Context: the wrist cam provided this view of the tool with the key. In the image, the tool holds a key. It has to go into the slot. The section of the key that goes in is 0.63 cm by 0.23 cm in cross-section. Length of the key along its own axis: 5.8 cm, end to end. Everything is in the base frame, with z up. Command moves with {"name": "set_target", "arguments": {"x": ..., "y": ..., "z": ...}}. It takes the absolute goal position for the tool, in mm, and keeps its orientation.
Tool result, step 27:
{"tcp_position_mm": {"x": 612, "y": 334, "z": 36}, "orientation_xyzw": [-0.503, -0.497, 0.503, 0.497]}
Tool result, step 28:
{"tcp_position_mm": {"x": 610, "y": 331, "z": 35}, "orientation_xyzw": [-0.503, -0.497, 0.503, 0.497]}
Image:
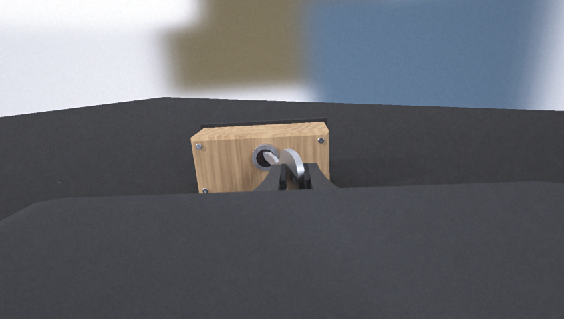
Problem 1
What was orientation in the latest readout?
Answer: [-0.503, -0.497, 0.503, 0.497]

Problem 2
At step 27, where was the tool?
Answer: {"x": 612, "y": 334, "z": 36}
